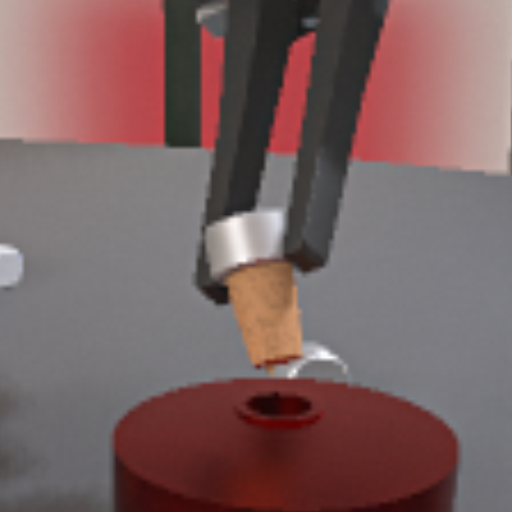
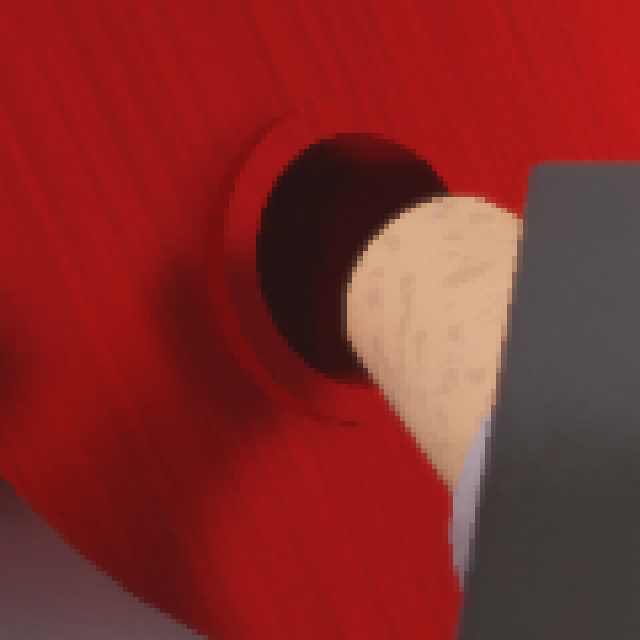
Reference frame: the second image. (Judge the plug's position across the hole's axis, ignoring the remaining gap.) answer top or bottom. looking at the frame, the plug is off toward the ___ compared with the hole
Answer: bottom
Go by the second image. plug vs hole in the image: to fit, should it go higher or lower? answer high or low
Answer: high
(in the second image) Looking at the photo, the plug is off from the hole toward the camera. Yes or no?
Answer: Yes
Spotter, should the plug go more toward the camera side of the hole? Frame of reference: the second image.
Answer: No
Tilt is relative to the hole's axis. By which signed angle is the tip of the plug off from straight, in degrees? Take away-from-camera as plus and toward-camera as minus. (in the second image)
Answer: +10°
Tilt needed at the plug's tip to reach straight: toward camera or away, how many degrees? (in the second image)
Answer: Toward, 10°
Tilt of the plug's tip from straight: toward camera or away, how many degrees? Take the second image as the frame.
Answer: Away, 10°
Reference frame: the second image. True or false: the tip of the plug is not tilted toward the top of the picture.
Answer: False
